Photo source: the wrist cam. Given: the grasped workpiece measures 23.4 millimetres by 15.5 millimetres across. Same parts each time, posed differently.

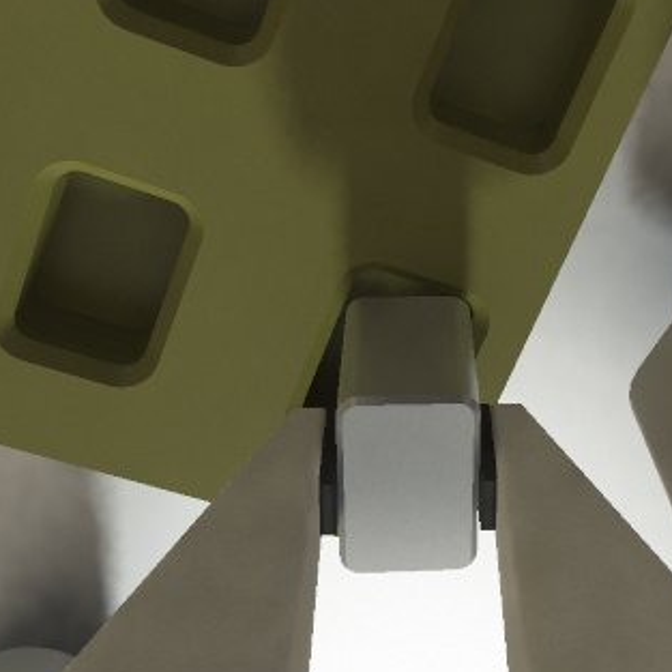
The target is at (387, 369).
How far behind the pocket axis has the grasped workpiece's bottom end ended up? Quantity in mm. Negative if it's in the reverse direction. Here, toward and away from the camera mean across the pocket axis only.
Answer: -0.5

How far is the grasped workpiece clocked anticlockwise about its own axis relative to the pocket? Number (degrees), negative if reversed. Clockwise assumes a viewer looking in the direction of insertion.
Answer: +21

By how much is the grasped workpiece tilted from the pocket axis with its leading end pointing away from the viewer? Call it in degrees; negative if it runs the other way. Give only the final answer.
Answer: 0

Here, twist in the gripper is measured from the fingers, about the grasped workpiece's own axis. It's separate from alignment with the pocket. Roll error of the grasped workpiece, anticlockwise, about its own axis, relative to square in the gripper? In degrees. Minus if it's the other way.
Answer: 0
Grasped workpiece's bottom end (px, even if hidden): (408, 375)
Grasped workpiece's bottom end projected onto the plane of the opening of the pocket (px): (408, 366)
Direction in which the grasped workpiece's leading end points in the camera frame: [-0.10, -0.37, 0.92]
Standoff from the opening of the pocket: 2.3 mm

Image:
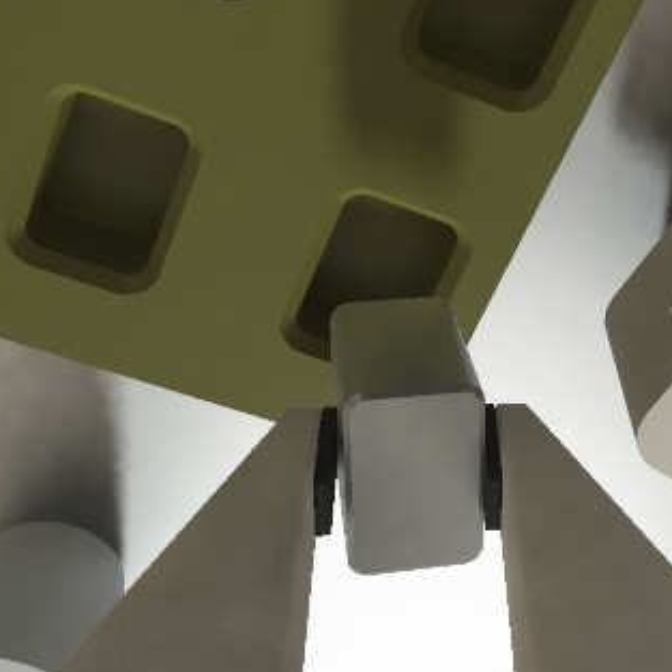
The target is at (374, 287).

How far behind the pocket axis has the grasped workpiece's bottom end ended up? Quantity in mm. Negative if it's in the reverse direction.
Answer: +4.2

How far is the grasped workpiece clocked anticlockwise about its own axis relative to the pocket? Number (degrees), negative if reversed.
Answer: +22

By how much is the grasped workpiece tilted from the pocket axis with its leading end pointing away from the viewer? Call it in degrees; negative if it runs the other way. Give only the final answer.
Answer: +10

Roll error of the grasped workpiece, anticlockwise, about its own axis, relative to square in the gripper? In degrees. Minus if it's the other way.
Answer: 0
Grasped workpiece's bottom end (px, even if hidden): (392, 380)
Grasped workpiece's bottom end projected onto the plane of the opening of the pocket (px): (398, 315)
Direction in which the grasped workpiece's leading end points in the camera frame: [-0.22, -0.32, 0.92]
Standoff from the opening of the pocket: 15.0 mm

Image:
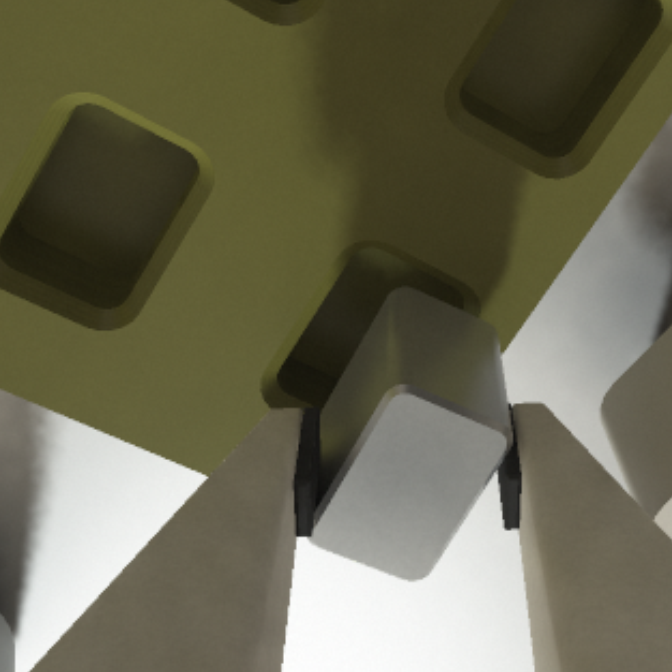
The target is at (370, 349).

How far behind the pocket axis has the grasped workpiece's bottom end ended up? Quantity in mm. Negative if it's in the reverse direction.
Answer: +2.4

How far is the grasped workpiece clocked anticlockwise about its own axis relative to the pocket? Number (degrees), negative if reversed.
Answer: +3

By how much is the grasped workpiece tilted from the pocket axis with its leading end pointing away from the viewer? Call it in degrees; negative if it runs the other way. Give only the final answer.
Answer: +1

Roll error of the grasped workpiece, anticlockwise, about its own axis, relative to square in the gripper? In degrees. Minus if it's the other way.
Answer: -28
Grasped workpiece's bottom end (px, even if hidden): (408, 375)
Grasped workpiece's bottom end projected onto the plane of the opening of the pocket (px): (407, 363)
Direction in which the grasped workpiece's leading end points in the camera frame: [-0.10, -0.37, 0.92]
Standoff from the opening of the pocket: 3.0 mm

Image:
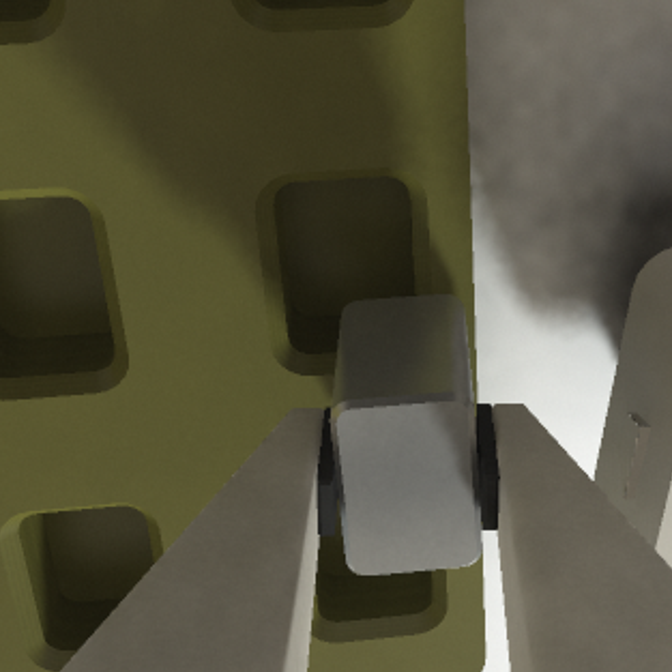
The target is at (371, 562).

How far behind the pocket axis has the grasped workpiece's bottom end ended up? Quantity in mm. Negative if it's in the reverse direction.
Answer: -31.3

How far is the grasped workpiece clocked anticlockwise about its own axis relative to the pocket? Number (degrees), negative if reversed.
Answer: +1

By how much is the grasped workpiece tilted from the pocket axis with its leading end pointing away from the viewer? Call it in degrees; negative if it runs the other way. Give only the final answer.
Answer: +2

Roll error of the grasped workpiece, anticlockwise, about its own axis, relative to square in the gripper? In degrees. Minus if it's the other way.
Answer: +4
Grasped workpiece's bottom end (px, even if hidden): (408, 375)
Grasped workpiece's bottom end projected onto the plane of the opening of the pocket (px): (408, 371)
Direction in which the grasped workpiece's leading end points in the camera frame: [-0.10, -0.37, 0.92]
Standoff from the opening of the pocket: 0.8 mm

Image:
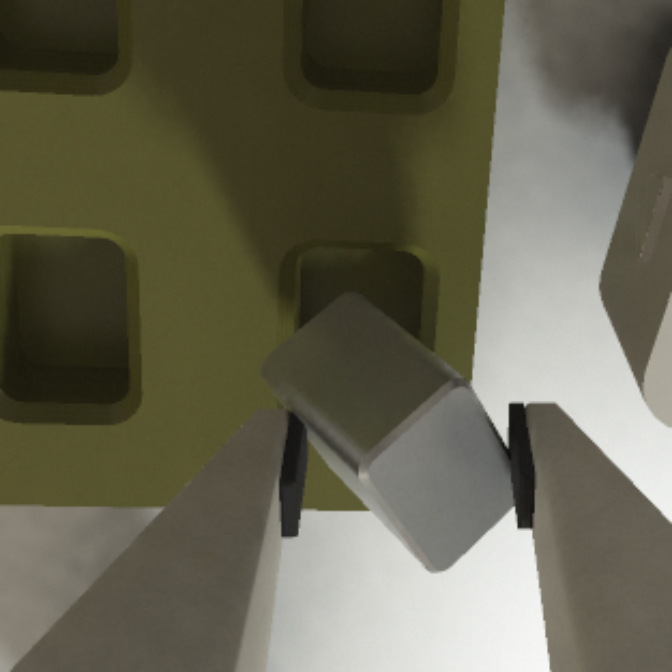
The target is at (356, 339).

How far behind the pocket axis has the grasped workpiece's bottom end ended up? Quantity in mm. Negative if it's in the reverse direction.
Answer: +2.1

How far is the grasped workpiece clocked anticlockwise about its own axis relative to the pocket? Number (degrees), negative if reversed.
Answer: +31

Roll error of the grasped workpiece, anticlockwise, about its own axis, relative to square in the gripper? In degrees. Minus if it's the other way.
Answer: +27
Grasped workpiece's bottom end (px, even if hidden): (343, 381)
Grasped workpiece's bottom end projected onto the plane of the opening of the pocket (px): (345, 353)
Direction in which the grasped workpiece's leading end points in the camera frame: [-0.61, -0.35, 0.71]
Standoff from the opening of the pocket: 7.2 mm
